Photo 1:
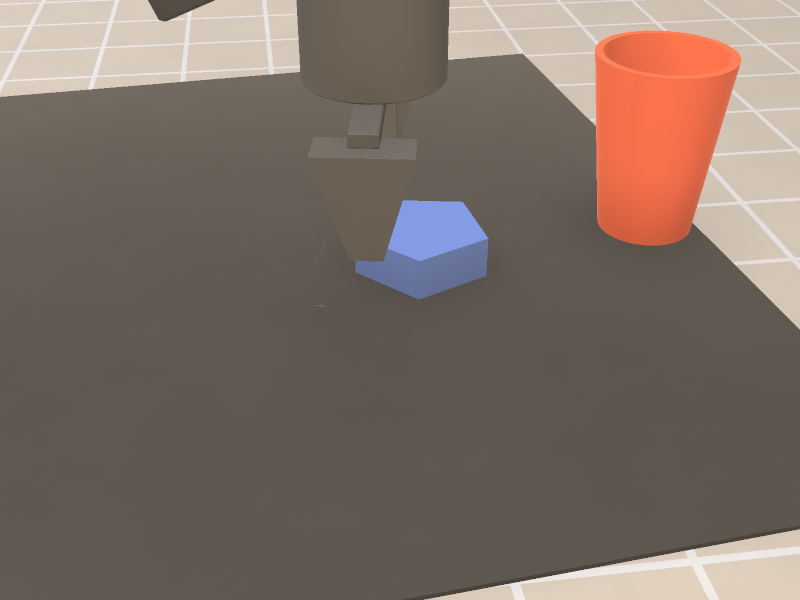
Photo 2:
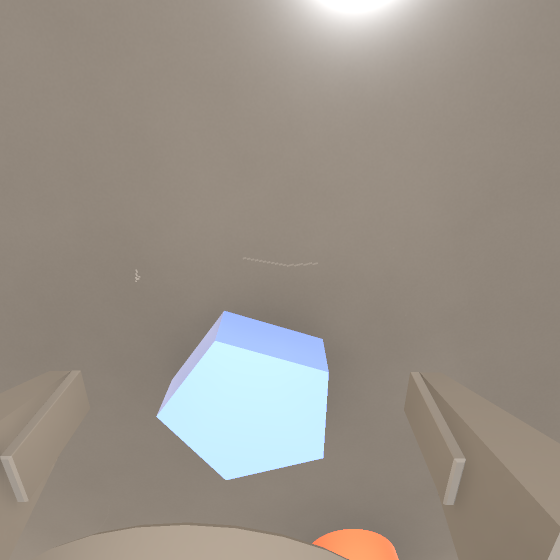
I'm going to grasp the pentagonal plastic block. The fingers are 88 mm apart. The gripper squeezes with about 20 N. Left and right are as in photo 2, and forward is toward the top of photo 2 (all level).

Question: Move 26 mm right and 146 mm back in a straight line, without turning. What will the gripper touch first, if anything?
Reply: The cup
